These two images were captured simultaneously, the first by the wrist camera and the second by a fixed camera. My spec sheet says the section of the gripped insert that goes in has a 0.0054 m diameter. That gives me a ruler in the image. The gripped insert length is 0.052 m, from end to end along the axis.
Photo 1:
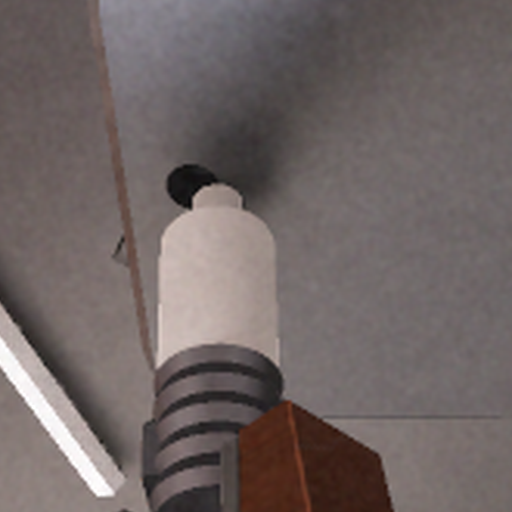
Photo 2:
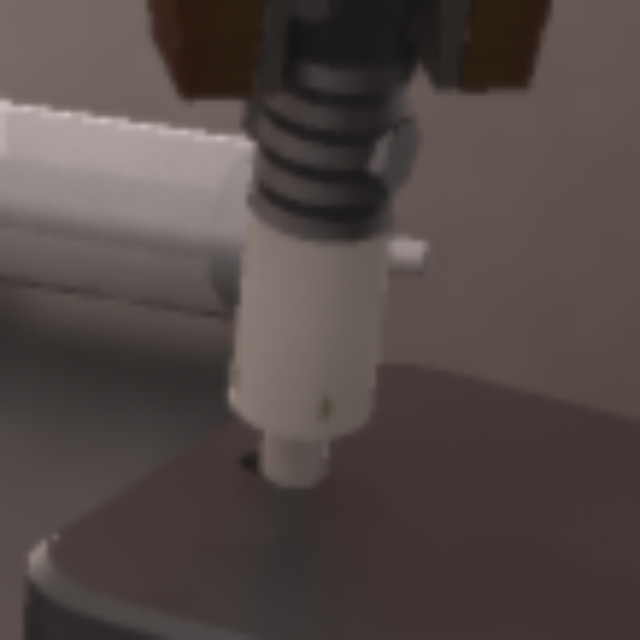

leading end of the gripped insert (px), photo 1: (217, 202)
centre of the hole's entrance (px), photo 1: (192, 186)
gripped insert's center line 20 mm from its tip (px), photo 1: (218, 347)
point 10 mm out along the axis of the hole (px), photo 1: (181, 243)
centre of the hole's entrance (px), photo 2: (273, 464)
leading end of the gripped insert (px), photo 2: (292, 471)
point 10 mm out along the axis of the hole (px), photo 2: (284, 350)
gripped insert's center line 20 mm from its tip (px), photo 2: (317, 258)
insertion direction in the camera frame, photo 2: [-0.11, 0.92, 0.38]
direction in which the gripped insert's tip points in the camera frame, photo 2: [-0.12, 0.84, 0.53]
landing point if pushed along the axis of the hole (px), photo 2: (292, 477)
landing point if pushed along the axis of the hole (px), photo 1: (218, 199)
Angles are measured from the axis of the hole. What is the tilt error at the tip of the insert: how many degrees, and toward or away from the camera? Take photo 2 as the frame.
10° away from the camera
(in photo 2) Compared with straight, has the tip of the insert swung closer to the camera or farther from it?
farther
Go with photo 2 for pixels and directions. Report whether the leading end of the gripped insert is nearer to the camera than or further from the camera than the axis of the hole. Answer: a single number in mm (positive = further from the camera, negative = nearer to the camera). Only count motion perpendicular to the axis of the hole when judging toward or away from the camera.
-2.5
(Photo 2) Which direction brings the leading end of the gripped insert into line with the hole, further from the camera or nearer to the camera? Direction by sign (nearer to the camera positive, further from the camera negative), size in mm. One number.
-2.5
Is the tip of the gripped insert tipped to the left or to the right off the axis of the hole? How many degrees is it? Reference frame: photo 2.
1° left
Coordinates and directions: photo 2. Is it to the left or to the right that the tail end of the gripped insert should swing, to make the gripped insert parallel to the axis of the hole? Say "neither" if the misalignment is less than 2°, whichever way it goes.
neither
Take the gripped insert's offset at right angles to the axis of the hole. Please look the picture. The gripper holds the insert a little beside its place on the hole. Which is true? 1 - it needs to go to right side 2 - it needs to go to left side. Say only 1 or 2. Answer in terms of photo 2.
2
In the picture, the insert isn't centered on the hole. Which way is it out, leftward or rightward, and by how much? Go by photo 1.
Rightward, 2.8 mm
